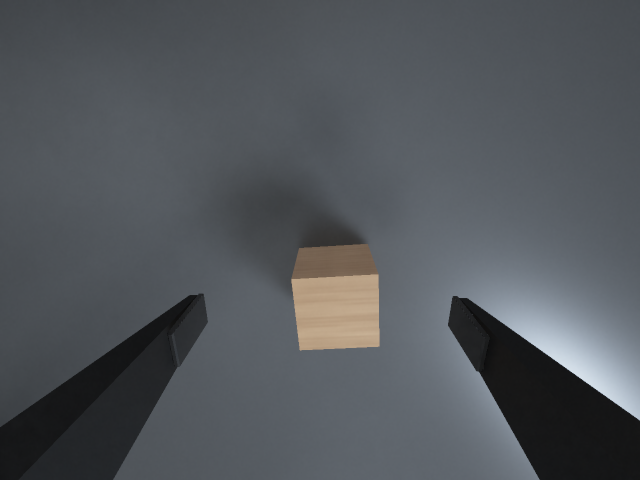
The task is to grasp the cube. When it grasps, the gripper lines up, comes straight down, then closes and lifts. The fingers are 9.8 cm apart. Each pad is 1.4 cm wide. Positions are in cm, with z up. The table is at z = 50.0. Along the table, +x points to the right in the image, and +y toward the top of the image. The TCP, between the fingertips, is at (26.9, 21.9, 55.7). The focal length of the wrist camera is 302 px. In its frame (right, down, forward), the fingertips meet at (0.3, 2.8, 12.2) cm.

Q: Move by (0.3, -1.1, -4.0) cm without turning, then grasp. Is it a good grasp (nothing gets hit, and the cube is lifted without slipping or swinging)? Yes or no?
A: Yes

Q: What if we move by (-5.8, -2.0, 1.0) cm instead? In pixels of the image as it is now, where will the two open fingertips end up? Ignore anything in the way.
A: (61, 361) and (304, 365)

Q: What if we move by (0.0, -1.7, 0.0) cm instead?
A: (211, 342) and (443, 345)

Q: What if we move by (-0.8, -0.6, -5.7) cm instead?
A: (229, 264) and (396, 265)

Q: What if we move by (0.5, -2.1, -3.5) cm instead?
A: (245, 306) and (428, 308)

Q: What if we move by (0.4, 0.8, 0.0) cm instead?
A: (213, 291) and (462, 293)

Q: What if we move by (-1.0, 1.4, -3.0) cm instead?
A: (206, 247) and (409, 249)

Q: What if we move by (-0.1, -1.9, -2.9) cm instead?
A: (230, 309) and (421, 311)

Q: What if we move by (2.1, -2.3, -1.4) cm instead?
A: (267, 334) and (476, 337)
